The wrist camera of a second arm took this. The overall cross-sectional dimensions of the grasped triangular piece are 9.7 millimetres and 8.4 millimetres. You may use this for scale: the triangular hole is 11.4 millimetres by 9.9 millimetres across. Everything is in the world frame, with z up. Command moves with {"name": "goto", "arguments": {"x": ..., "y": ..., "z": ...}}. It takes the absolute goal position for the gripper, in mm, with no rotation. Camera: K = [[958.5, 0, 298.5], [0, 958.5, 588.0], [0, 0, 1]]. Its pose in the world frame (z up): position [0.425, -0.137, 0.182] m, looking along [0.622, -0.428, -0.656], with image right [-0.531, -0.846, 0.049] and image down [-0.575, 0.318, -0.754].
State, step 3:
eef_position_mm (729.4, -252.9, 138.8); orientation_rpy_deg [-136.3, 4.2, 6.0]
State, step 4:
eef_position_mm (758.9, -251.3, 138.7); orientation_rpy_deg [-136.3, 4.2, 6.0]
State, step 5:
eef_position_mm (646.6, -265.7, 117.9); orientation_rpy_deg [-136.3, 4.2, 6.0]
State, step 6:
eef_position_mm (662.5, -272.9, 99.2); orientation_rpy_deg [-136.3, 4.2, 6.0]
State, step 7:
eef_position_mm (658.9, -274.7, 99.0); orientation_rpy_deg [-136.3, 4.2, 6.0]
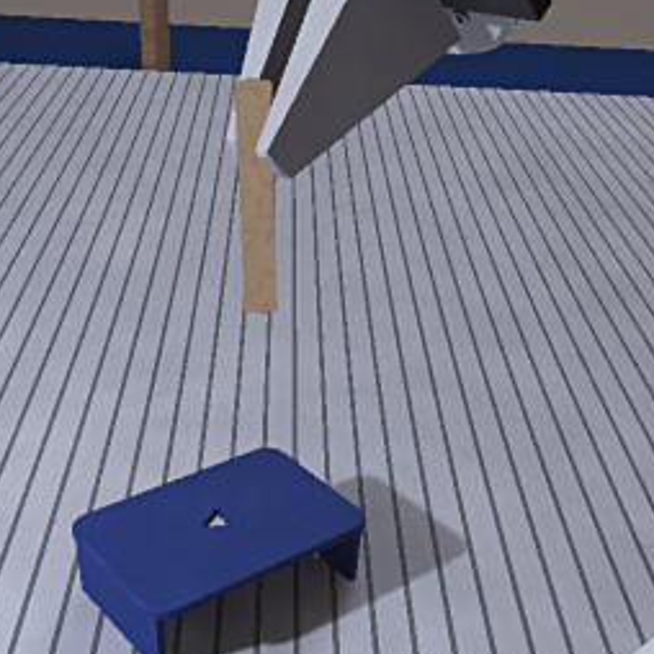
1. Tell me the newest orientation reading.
[-136.3, 4.2, 6.0]
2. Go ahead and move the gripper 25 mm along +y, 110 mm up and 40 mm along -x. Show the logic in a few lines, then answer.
Now at (658.9, -274.7, 99.0)
Move by (-40.0, 25.0, 110.0)
x: 658.9 - 40.0 = 618.9
y: -274.7 + 25.0 = -249.7
z: 99.0 + 110.0 = 209.0
Answer: {"name": "goto", "arguments": {"x": 618.9, "y": -249.7, "z": 209.0}}
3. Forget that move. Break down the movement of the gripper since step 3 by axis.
(-70.5, -21.8, -39.8)
